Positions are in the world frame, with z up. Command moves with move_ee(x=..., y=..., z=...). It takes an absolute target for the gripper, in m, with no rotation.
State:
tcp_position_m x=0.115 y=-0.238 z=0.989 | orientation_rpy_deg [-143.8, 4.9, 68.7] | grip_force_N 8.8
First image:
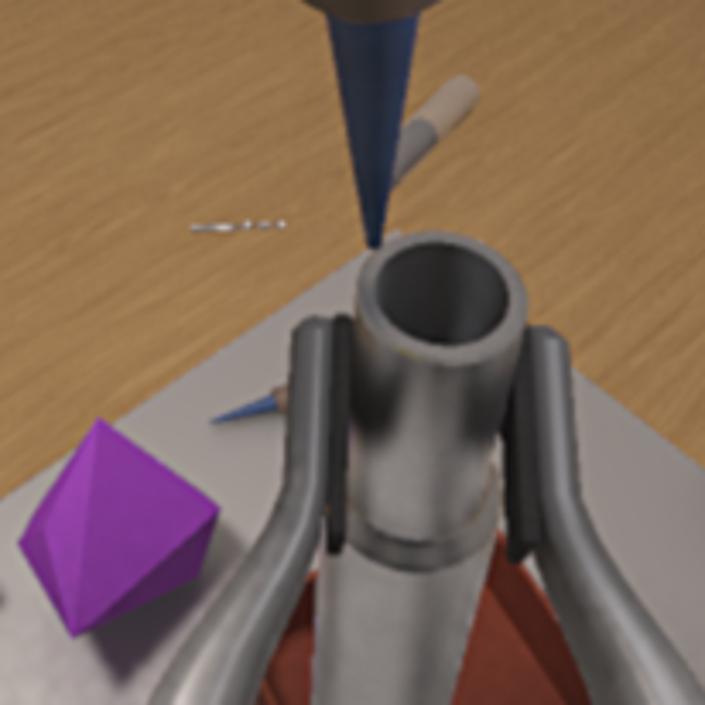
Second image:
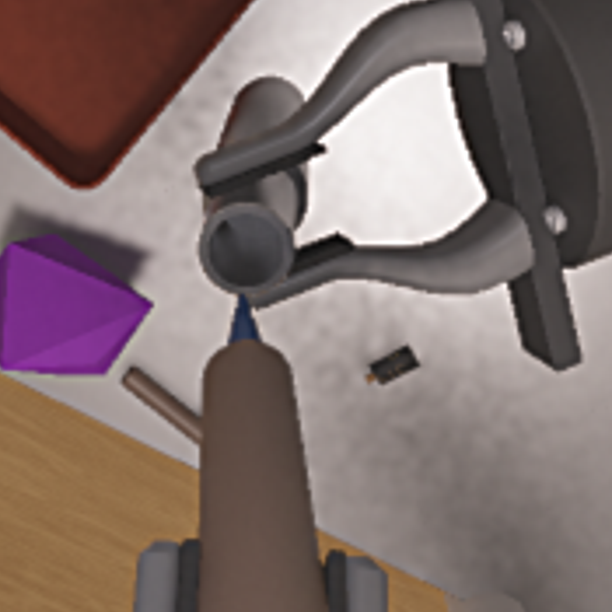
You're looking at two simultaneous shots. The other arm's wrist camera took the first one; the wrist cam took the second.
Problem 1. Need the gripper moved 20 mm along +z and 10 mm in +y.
move_ee(x=0.115, y=-0.228, z=1.009)
